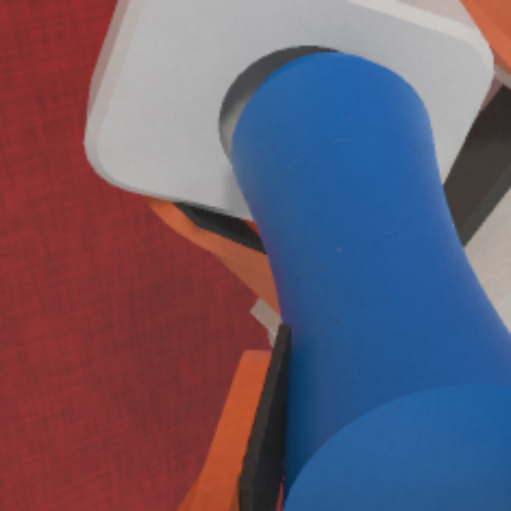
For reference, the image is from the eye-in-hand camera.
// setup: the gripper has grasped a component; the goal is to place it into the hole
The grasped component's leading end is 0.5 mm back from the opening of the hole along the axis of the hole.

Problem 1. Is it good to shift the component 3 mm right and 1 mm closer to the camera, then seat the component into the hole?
No. That move goes the wrong way. Move the component 3 mm left and 1 mm closer to the camera. Then slide it straight in.
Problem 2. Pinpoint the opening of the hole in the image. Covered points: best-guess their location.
[304, 123]
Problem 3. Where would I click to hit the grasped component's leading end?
[326, 124]
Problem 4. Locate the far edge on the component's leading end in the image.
[344, 189]
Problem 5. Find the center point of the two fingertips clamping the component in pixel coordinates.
[429, 388]
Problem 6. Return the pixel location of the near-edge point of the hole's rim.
[283, 48]
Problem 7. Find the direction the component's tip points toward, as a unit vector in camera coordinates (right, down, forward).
[-0.25, -0.47, 0.85]
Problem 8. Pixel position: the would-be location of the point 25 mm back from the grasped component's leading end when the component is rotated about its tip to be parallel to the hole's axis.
[356, 223]
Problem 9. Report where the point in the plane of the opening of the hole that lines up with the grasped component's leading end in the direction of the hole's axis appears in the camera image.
[326, 123]
